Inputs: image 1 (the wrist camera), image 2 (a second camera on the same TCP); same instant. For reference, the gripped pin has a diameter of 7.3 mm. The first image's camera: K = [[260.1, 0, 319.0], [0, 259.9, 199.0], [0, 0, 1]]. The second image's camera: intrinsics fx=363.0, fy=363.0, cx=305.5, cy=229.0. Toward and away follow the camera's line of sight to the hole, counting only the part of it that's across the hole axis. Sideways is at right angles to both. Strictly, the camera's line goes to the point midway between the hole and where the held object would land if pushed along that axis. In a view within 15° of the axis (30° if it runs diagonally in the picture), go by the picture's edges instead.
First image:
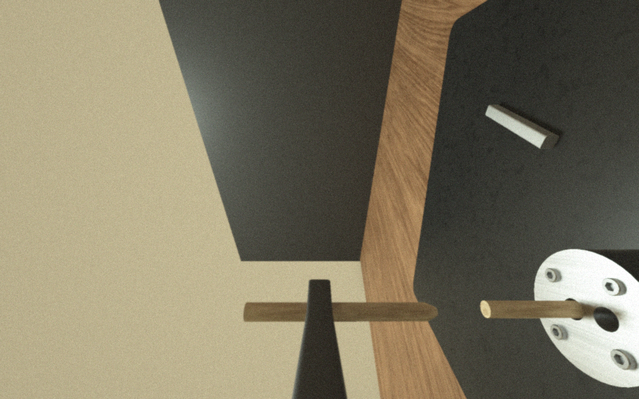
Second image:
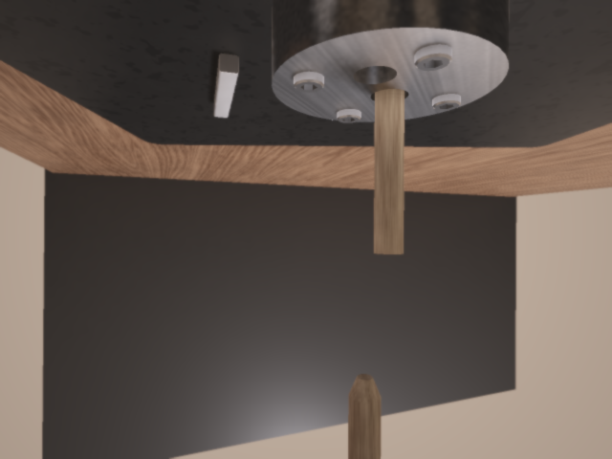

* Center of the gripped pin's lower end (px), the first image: (435, 311)
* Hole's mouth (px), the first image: (605, 319)
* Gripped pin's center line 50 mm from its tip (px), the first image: (313, 311)
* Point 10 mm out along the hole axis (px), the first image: (580, 319)
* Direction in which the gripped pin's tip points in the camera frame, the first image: [1.00, 0.00, 0.00]
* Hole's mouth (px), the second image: (374, 75)
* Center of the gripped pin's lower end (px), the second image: (364, 377)
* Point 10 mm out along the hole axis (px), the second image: (374, 121)
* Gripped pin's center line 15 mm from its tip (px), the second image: (364, 443)
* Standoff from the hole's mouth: 66.9 mm
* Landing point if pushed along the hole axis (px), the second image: (366, 80)
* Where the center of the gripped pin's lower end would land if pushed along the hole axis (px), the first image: (600, 311)

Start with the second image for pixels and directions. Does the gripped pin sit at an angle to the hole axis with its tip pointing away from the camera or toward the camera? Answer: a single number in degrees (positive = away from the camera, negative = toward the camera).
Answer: 0

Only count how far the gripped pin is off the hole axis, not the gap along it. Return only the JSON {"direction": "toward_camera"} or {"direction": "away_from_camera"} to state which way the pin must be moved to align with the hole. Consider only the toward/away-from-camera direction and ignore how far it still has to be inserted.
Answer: {"direction": "toward_camera"}

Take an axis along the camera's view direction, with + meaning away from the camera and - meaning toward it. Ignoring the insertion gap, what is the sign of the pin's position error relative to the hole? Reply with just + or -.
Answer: +

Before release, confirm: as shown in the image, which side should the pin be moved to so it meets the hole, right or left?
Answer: Right

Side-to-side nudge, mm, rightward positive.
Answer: 1.8 mm
